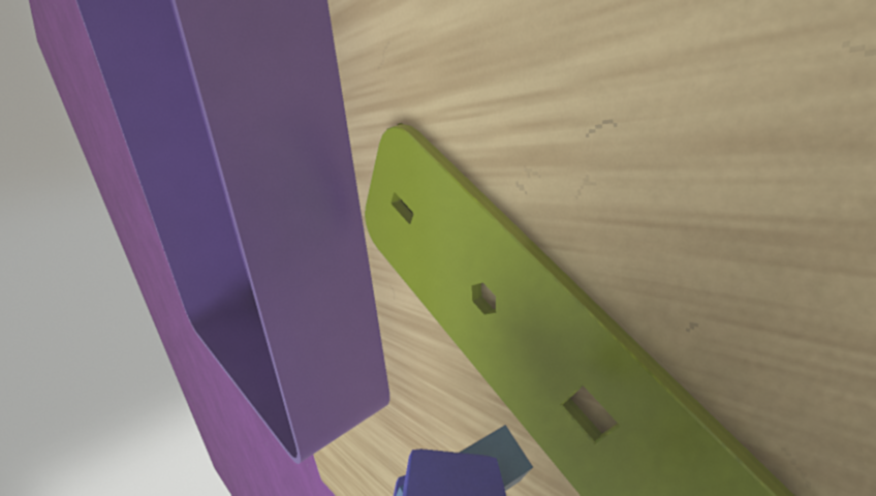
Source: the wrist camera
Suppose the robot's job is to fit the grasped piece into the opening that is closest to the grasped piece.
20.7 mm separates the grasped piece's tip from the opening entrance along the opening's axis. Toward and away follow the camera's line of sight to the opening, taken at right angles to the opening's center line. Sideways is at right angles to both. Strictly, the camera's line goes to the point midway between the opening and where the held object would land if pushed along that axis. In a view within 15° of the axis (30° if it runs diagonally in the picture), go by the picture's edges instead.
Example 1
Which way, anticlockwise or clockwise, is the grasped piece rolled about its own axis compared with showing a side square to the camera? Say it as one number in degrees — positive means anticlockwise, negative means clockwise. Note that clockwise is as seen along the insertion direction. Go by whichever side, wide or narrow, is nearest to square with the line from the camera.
7

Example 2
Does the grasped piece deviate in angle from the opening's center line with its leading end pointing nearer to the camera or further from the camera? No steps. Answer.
nearer

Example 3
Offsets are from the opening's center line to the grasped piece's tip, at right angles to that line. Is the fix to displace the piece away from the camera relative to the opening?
No

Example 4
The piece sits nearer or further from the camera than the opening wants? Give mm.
Further, 2.1 mm.

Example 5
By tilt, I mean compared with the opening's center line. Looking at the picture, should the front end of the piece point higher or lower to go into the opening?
higher

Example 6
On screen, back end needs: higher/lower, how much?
Lower, 9°
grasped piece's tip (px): (512, 453)
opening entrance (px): (588, 415)
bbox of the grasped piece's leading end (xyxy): [493, 424, 533, 481]
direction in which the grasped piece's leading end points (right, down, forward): [0.84, -0.27, 0.47]
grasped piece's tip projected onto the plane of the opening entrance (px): (568, 401)
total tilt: 10°
